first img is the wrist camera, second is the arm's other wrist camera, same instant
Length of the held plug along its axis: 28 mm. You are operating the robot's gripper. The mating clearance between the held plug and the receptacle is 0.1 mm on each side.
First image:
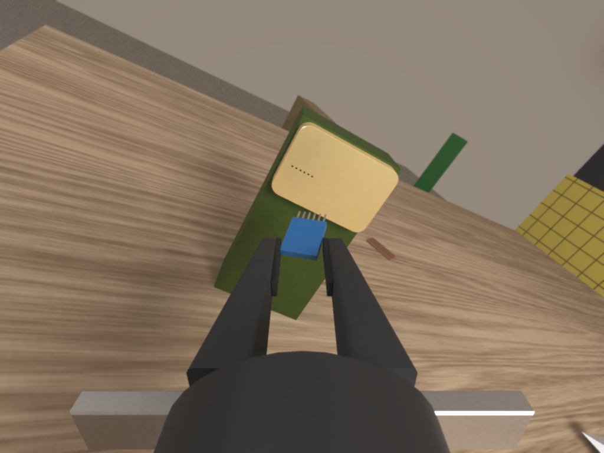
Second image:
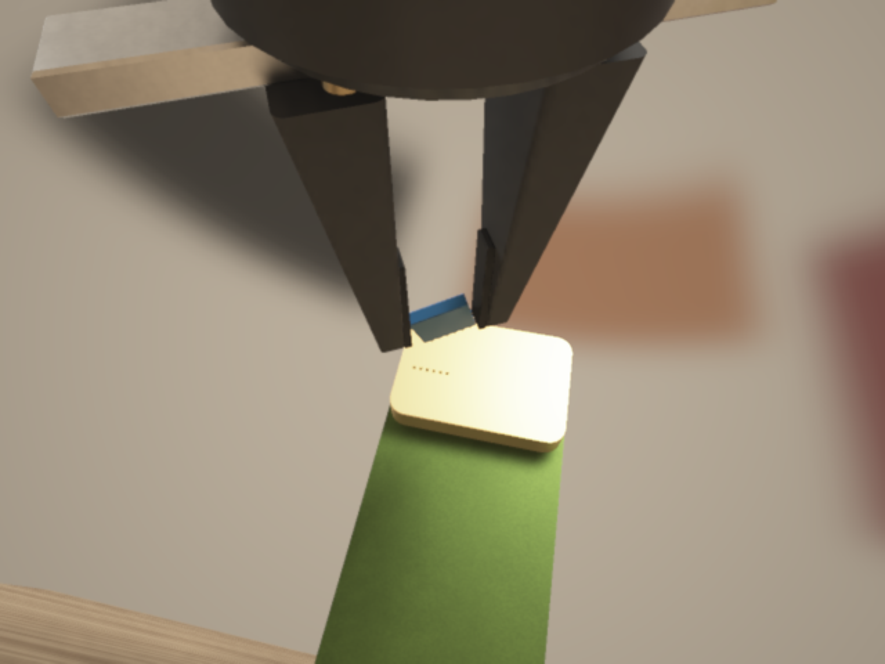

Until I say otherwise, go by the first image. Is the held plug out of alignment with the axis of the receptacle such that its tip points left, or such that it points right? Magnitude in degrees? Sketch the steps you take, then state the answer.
Tip at (312,213)
20 mm back along its center line: (302,242)
If it were straight, that would be at (313,233)
The difference has a component of 11.7 px left
At about 2.3 px/mm, that's 11.7 / 2.3 = 5.1 mm
Its tail end leans asin(5.1 / 20) = 15° that way, so its tip points right
So: right, 15°
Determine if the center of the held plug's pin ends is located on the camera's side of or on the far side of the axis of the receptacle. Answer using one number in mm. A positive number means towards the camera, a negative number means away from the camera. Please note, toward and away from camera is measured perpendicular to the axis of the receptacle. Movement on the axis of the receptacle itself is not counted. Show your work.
The first image: tip at (312,213), receptacle at (302,171)
The second image: tip at (451,333), receptacle at (430,370)
Let g be the gap along the axis, d the offset away from the first image's camera, and s the offset to the right in the first image
s ≈ 4.6 mm
In the first image it looks 19.8 mm out along the axis: 0.32 g + 0.95 d - 0.04 s = 19.8
In the second image it looks 11.1 mm out along the axis: 0.48 g - 0.84 d + 0.24 s = 11.1
Solving: g = 36.3 mm, d = 8.8 mm
So: -8.8
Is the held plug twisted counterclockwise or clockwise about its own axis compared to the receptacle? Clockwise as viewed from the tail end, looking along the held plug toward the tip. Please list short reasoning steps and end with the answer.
Across its tip, its midline runs from (299,211) to (326,215)
Matched to the receptacle, that would run from (300,206) to (324,219)
So it's rolled about 28° counterclockwise
So: counterclockwise
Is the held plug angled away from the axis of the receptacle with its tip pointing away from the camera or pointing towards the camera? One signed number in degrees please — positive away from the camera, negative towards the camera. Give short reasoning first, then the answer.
If it were straight, the held plug would be seen about 26° from end-on
It's seen about 43° from end-on
Its tail end leans 43 - 26 = 17° away from the camera, so its tip points towards the camera
So: -17
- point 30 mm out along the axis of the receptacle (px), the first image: (302,191)
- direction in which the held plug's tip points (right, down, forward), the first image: [0.24, -0.68, 0.69]
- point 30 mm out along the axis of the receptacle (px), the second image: (428,326)
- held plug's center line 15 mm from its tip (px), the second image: (443,321)
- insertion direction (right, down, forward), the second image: [0.00, 0.55, 0.84]
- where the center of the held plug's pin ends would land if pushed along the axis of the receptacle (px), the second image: (449,387)
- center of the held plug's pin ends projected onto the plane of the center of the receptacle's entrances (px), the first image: (310,186)
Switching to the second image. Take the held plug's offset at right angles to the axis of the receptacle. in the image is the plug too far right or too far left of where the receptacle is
too far right
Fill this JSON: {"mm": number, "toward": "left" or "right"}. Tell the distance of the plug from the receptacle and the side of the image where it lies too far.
{"mm": 7.1, "toward": "right"}
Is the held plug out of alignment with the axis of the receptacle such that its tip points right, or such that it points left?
right
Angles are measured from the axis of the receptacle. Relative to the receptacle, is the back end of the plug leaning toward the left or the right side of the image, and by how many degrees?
Toward the left side, 9 degrees
